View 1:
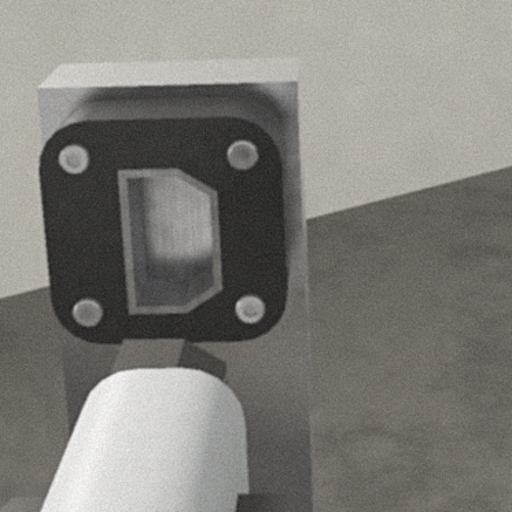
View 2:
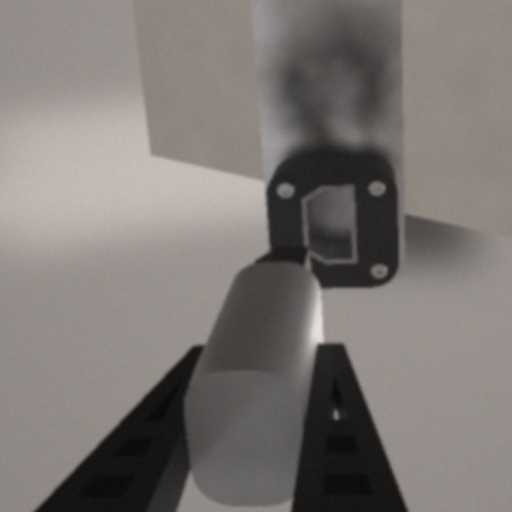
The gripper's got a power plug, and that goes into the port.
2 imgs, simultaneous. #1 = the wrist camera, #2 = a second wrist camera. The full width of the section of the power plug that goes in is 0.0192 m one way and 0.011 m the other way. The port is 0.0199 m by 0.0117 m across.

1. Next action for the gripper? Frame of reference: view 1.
Shift the power plug 7 mm left and 2 mm to the near side. Then push it straight in.
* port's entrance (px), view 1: (171, 242)
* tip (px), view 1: (179, 417)
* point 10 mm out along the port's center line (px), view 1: (162, 268)
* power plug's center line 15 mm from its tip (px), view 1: (160, 493)
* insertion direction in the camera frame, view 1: [0.02, -0.26, 0.97]
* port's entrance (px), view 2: (329, 225)
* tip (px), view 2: (284, 290)
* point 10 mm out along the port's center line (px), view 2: (327, 240)
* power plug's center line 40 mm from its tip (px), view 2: (249, 425)
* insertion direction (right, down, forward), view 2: [0.02, -0.26, 0.97]
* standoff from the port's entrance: 43 mm
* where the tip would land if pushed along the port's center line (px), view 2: (305, 210)
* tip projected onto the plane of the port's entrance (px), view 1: (216, 268)
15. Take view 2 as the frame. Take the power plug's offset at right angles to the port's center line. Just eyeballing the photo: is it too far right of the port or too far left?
It's too far left.
